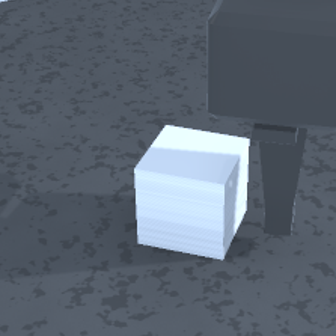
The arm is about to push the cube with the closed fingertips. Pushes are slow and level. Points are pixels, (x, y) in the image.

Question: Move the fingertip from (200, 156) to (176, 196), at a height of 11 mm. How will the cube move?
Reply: It slides, and turns counterclockwise by about 20° (seen from above).
